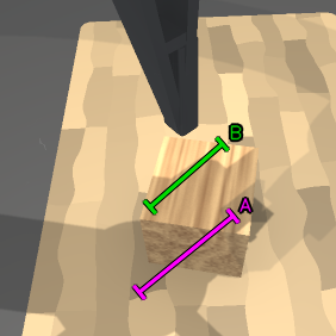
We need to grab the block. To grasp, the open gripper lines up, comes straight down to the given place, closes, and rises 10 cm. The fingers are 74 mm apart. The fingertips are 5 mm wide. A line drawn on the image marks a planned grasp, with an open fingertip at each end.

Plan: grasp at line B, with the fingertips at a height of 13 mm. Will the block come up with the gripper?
No.
